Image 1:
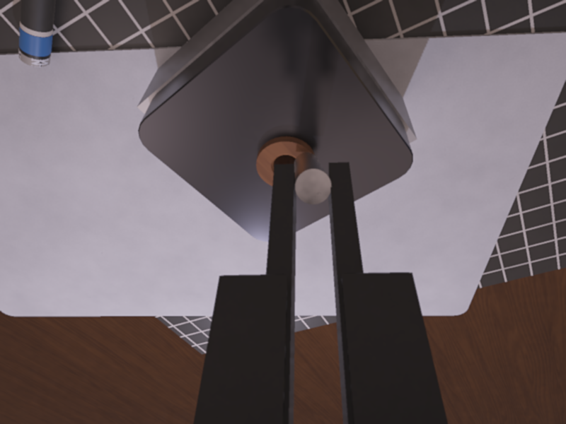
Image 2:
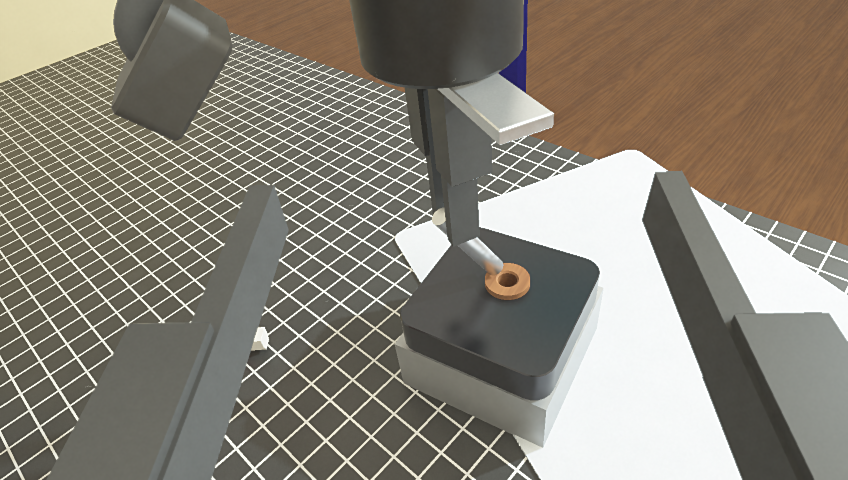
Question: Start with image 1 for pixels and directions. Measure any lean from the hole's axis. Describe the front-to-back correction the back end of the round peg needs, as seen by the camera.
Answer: Leaning away from the camera

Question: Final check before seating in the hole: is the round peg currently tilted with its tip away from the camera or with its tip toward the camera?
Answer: It is tilted with its tip 30.8° away from the camera.

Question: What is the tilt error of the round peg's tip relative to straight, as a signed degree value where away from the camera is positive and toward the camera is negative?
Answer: +30.8°

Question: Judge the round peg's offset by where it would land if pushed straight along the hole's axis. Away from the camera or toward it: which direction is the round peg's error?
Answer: Toward the camera.

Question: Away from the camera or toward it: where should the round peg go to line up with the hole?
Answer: Away from it

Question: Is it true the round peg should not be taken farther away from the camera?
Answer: No

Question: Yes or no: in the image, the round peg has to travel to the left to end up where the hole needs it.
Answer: Yes
